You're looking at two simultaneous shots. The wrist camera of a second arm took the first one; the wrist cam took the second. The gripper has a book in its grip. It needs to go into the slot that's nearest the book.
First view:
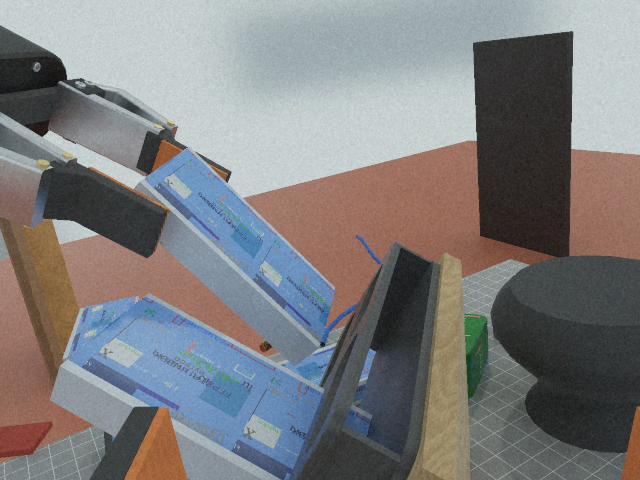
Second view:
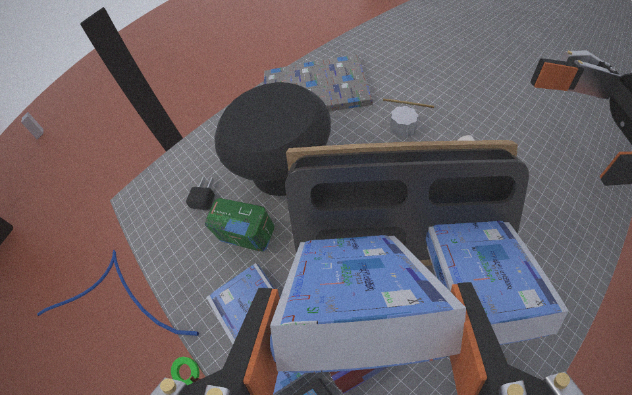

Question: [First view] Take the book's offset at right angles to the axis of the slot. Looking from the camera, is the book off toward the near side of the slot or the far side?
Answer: Far side

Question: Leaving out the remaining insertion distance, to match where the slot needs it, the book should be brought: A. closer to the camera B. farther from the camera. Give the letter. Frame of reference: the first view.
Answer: A

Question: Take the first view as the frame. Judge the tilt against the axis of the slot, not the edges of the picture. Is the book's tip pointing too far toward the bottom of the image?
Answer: Yes

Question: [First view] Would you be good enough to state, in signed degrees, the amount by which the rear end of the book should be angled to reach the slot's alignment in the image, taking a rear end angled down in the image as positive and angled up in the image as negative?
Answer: +14°

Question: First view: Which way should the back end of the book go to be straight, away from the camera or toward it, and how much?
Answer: Away from the camera, 17 degrees.

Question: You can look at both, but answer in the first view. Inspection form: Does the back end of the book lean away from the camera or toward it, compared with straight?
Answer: The back end leans 17° toward the camera.

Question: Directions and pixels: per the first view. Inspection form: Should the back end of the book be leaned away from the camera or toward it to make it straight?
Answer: The back end should be leaned 17° away from the camera.

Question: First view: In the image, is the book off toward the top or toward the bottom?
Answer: Top

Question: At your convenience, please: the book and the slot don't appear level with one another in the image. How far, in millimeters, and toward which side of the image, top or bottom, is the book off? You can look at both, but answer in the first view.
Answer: Toward the top, 6.3 mm

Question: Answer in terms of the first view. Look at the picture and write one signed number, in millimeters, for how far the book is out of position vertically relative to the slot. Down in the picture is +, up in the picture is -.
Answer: -6.3 mm
